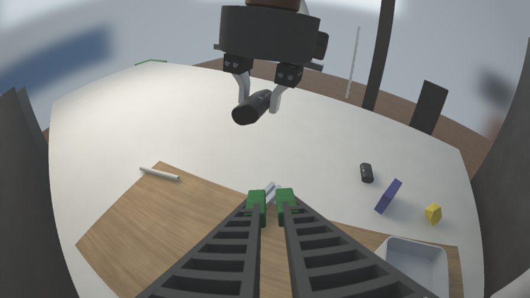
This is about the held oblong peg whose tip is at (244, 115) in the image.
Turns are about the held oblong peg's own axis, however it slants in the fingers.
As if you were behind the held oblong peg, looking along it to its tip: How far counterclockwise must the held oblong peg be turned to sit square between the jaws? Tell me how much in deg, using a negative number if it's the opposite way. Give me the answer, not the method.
+31
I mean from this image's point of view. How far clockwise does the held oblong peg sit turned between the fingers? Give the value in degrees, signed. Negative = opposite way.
-31
